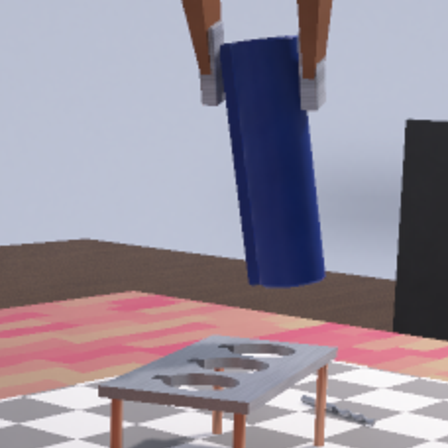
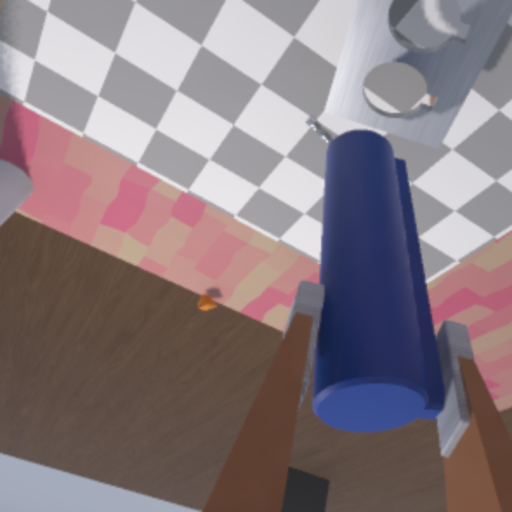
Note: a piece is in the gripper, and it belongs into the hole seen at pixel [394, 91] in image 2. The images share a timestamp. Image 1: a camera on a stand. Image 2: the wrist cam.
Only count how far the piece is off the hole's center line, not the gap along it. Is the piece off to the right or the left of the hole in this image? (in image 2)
The left
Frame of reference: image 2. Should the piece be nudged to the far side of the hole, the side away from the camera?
No
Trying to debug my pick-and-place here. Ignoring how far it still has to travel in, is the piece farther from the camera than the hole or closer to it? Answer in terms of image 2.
Farther
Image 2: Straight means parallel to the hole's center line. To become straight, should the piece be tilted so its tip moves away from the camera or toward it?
It should be tilted so its tip moves toward the camera.
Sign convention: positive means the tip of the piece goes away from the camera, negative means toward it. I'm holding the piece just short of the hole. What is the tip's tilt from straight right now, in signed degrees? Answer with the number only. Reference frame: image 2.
3
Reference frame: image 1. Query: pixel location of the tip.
(293, 282)
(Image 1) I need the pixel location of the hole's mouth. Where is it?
(261, 349)
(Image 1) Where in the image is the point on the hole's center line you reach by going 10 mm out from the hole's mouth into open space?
(262, 328)
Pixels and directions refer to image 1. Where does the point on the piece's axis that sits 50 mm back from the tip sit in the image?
(280, 176)
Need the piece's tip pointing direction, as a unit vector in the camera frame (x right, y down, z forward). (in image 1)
[0.11, 0.96, 0.27]
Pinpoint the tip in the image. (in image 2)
(360, 155)
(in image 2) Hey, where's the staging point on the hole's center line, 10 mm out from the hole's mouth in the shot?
(393, 102)
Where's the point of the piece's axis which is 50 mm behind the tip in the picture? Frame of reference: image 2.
(363, 236)
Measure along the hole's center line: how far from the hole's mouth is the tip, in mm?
30.2 mm
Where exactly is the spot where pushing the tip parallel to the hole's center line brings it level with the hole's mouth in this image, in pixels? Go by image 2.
(367, 118)
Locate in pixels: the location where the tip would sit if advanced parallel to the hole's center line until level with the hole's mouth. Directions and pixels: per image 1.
(290, 344)
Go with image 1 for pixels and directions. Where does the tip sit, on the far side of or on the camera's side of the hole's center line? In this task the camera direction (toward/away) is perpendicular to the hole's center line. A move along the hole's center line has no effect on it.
far side
